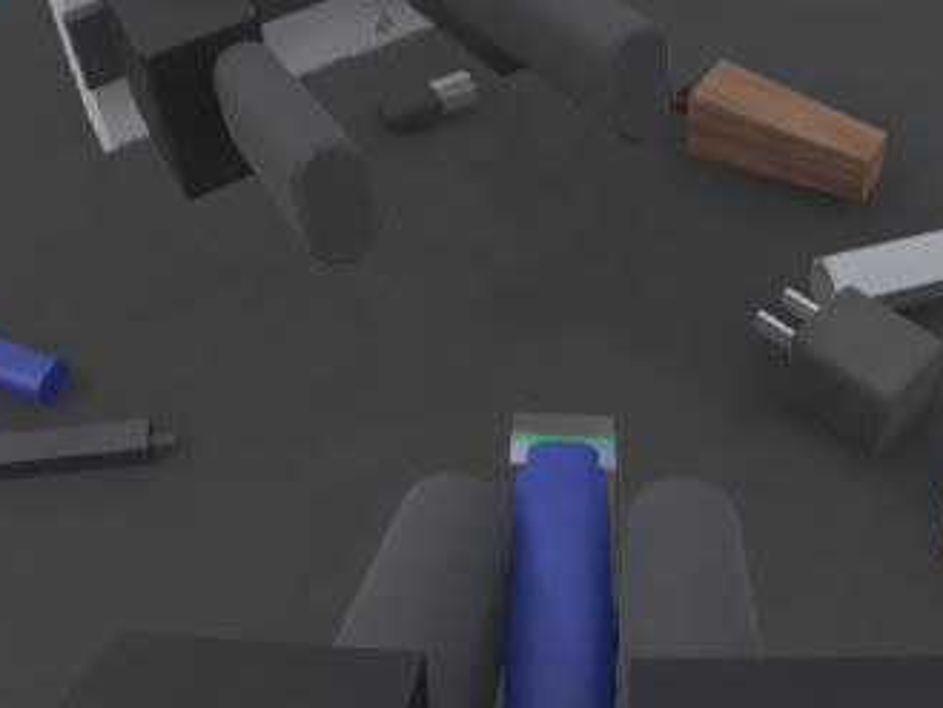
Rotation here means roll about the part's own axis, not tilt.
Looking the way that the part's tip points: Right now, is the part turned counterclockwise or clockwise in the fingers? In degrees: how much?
Clockwise, 4.5 deg
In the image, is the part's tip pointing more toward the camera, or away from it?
Away
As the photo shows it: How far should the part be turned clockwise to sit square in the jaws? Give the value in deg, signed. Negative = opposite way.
-4.5
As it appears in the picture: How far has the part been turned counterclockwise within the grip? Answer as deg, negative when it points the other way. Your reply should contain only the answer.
-4.5
